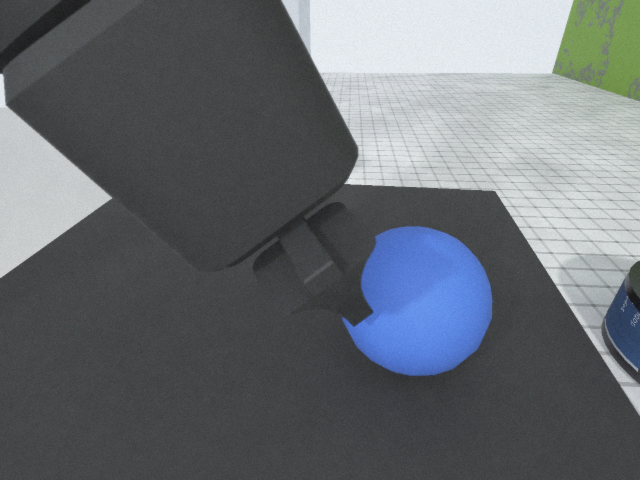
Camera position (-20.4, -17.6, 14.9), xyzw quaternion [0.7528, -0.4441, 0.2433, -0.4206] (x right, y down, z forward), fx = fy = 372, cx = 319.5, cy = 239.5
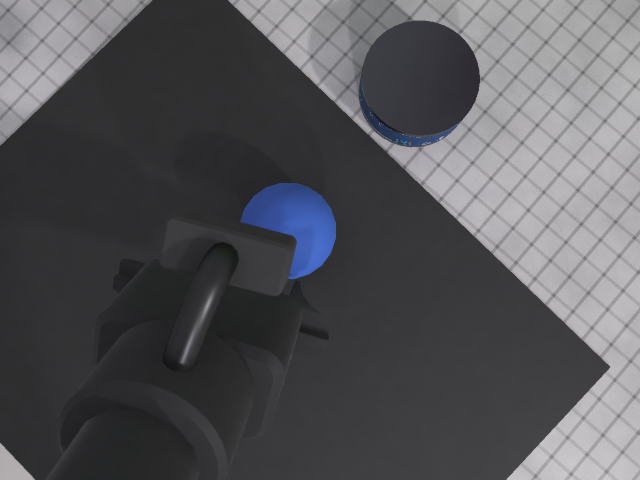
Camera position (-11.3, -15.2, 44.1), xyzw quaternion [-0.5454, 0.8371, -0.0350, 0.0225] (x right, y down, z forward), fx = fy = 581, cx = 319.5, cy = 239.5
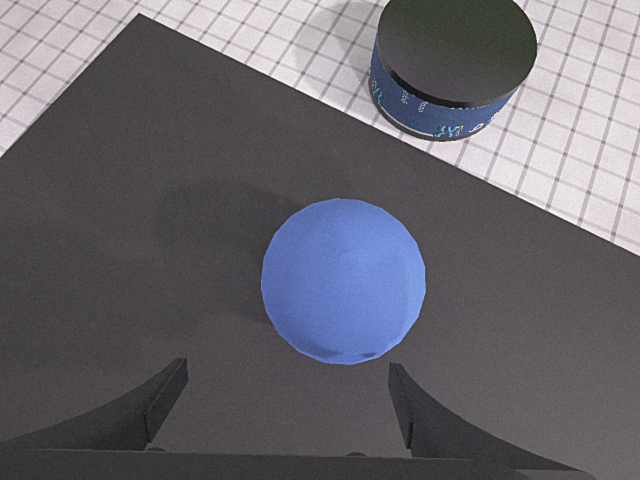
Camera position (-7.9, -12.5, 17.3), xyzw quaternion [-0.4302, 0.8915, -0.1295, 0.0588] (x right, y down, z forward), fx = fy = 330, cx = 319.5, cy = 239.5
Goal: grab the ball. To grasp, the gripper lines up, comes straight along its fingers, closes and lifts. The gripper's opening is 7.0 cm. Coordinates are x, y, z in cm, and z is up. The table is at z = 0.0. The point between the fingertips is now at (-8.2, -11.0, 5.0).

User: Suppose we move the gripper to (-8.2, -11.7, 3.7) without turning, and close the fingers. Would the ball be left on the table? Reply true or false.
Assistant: true

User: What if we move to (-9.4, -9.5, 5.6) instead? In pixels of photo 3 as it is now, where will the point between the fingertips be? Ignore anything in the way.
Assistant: (272, 438)
